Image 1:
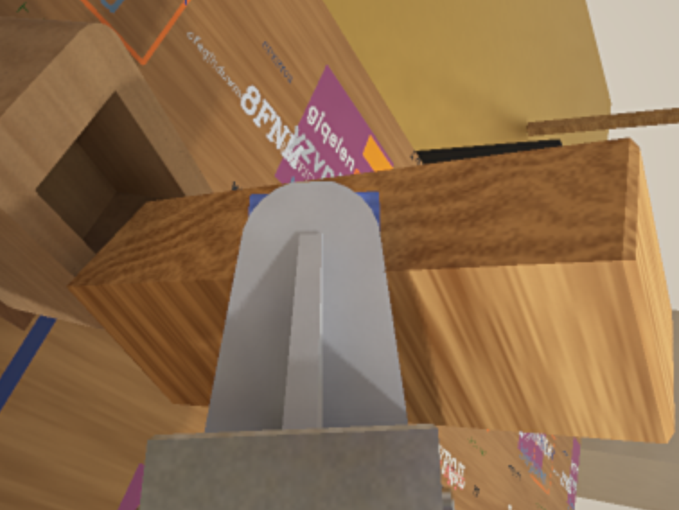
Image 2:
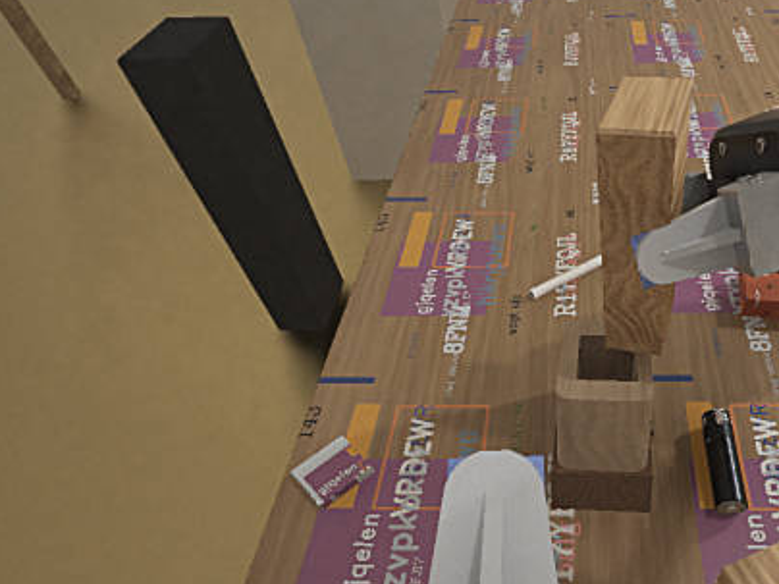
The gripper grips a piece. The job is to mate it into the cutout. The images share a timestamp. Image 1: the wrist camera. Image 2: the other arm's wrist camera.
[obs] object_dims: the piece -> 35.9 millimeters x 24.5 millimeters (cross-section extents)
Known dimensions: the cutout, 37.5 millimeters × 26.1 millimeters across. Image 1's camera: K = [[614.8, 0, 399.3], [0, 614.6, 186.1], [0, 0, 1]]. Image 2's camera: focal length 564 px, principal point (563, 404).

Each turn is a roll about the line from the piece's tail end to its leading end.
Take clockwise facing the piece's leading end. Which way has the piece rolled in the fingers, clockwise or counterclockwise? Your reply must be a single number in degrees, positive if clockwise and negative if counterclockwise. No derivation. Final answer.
-28
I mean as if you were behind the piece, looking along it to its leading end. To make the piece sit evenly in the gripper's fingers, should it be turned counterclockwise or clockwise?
counterclockwise
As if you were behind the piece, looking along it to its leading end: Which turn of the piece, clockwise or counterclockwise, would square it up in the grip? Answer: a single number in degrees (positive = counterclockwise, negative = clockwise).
+28
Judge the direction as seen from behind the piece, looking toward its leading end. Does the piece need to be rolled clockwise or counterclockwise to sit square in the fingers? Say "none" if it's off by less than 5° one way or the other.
counterclockwise
